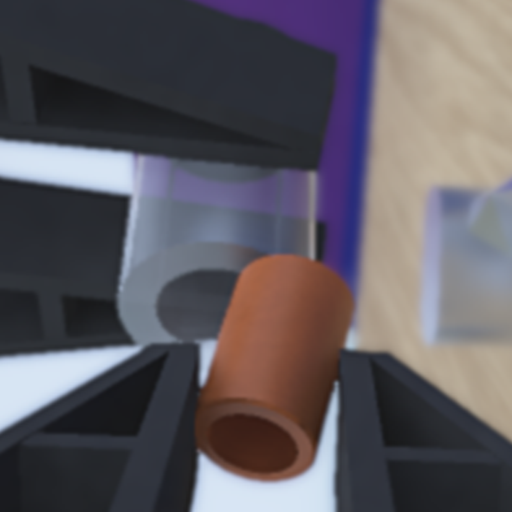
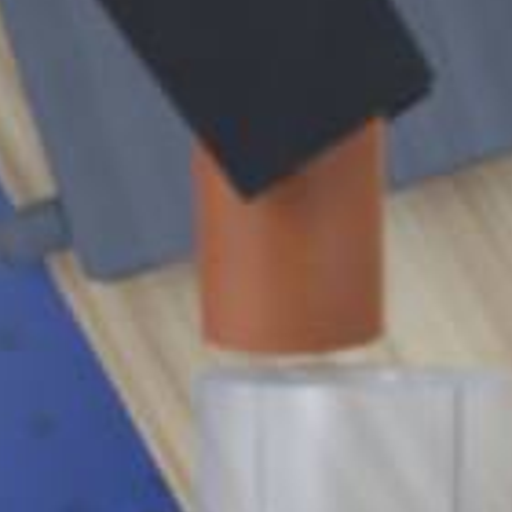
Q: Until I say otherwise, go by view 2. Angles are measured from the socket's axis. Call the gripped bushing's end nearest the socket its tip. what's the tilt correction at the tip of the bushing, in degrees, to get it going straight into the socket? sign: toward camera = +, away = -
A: +11°
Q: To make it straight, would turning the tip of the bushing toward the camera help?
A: Yes
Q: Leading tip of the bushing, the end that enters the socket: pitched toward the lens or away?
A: Away
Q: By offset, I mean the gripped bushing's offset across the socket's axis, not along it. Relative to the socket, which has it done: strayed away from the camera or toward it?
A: away
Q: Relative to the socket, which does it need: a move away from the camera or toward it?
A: toward
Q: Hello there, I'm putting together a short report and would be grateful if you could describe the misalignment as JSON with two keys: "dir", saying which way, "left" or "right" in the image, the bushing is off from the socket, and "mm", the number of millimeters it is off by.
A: {"dir": "left", "mm": 3.3}
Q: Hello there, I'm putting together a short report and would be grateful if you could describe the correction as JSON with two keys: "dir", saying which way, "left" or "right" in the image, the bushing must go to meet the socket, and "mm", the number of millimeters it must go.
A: {"dir": "right", "mm": 3.3}
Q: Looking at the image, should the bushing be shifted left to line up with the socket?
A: No
